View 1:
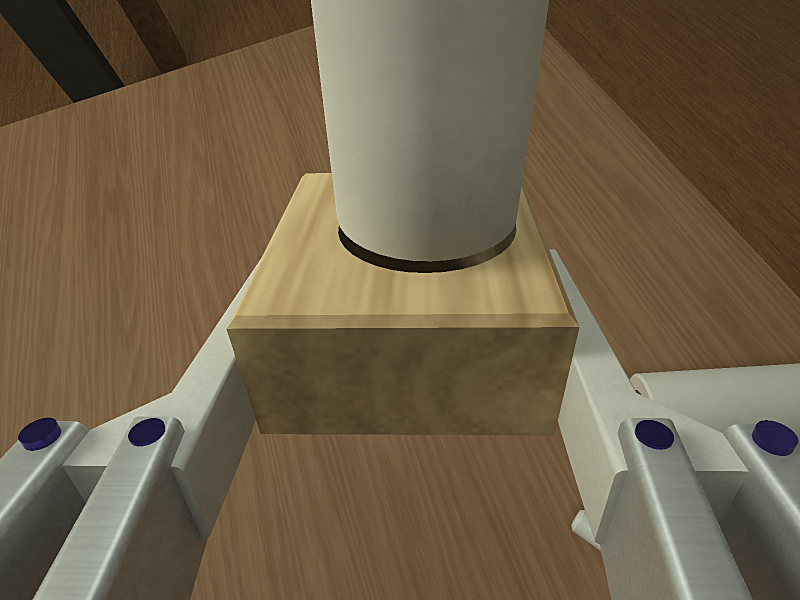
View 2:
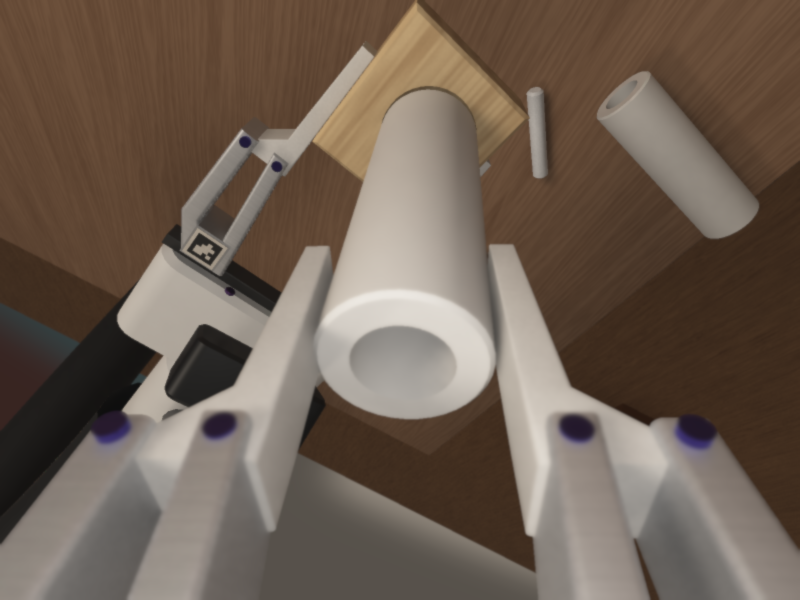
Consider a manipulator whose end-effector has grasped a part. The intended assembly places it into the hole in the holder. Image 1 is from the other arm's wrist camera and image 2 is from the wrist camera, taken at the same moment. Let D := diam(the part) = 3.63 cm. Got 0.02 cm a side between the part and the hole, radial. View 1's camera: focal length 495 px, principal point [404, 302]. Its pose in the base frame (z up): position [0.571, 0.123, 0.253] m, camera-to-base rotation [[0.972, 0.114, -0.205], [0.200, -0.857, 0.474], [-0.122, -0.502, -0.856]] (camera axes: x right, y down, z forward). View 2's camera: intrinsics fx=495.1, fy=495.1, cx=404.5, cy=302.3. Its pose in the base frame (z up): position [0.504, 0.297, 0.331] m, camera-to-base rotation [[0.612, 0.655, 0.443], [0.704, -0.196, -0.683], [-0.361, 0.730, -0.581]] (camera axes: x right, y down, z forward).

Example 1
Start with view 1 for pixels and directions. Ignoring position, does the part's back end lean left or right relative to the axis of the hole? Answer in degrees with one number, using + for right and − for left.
1.1

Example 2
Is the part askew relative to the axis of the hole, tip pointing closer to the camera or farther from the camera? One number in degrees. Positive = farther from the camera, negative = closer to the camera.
3.5

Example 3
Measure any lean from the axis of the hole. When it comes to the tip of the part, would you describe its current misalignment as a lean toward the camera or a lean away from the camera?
Away
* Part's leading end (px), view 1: [426, 209]
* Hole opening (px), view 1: [426, 224]
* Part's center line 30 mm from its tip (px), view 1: [428, 47]
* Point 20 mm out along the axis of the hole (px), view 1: [425, 126]
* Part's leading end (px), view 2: [428, 140]
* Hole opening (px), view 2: [428, 137]
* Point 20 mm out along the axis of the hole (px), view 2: [427, 155]
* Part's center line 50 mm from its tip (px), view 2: [420, 205]
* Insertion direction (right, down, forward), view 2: [0.05, -0.59, 0.80]
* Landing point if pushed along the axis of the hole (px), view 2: [428, 137]
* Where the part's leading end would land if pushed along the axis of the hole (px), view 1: [426, 224]
